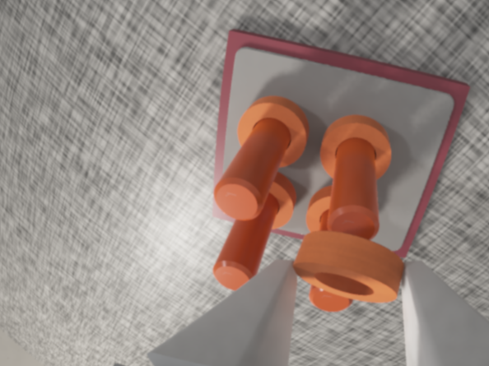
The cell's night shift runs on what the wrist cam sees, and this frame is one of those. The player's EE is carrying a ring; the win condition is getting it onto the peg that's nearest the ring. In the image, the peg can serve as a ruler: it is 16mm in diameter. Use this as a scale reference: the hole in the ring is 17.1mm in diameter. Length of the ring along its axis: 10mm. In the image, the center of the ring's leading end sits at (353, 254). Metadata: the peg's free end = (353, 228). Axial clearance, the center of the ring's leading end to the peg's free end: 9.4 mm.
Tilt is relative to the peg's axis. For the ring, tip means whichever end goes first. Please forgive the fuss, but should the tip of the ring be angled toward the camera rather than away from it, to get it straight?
No
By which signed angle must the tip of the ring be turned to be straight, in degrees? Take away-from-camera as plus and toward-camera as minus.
+26.5°
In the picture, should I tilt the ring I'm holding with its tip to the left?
Yes
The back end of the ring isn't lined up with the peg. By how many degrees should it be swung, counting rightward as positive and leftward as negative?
+14.2°
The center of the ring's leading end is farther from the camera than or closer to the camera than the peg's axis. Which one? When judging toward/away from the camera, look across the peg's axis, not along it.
farther
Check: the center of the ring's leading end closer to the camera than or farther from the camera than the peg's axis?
farther
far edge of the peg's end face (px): (352, 244)
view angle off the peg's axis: 39.2 degrees
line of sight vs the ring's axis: 70.4 degrees
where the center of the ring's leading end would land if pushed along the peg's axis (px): (353, 234)
